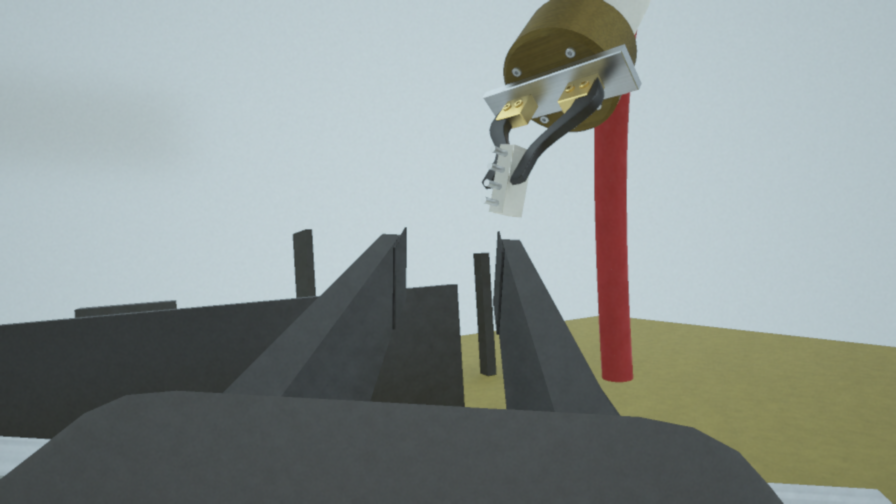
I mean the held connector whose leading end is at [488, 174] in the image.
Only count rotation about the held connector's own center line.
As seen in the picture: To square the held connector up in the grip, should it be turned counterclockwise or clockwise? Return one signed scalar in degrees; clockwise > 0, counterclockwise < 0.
-9.8
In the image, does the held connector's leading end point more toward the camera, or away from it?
Toward
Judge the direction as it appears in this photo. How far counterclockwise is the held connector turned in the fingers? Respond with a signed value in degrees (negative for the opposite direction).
-9.8
